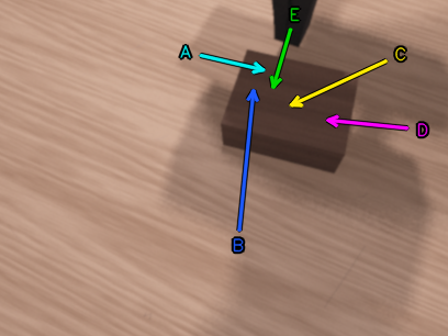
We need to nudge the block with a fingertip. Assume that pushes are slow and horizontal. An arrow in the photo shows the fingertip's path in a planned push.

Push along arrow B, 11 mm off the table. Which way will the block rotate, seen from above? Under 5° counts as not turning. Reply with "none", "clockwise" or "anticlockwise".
clockwise

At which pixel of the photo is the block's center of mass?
(289, 110)
